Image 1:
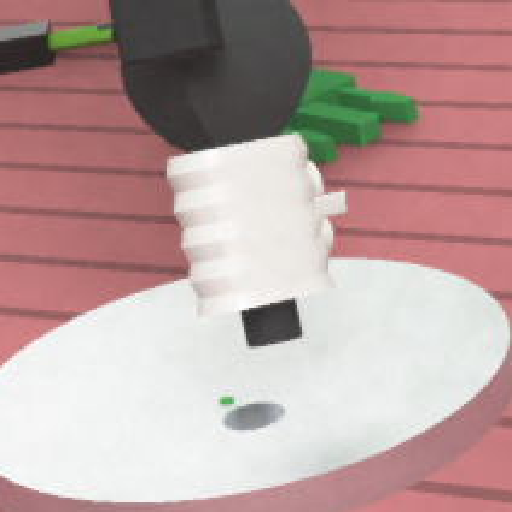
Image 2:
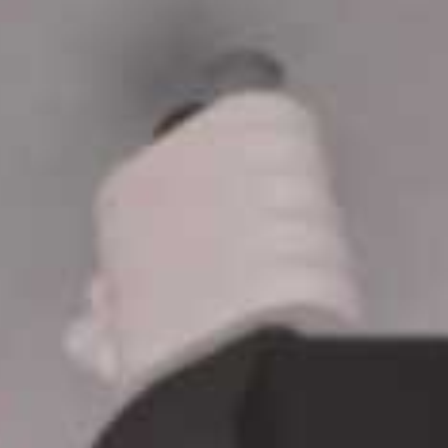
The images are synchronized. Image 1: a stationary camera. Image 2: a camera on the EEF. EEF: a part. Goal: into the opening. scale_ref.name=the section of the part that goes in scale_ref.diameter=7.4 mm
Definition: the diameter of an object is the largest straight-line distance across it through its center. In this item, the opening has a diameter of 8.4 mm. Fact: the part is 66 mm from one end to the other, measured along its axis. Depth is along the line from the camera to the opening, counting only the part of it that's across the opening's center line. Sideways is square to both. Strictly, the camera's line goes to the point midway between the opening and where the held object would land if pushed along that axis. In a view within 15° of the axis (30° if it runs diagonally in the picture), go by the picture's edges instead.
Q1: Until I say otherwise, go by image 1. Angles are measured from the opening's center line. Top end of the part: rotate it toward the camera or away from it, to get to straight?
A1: Toward

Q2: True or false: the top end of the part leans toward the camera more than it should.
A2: False

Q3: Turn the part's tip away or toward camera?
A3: away

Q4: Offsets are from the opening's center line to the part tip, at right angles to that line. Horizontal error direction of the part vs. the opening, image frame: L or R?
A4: R

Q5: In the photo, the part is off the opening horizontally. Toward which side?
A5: The right side

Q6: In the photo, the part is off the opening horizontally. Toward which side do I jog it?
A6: The left side

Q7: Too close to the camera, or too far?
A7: Too close.

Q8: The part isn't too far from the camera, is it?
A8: No, it isn't.
